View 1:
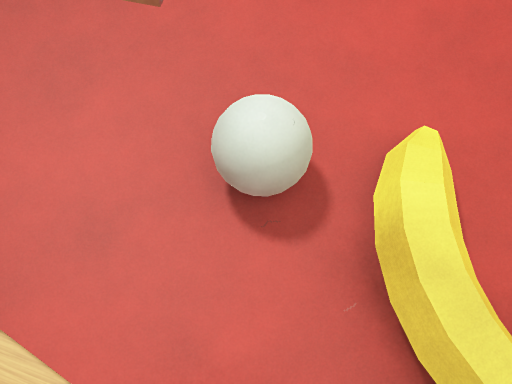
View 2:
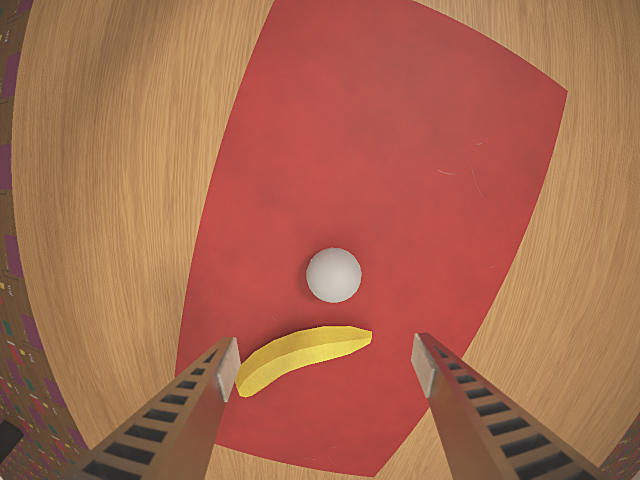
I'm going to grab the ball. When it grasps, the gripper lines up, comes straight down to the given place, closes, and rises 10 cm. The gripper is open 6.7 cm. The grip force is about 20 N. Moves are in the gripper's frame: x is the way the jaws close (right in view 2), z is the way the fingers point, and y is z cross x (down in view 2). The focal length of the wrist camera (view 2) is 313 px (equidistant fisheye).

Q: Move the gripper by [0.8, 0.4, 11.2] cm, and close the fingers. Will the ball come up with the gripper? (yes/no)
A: no
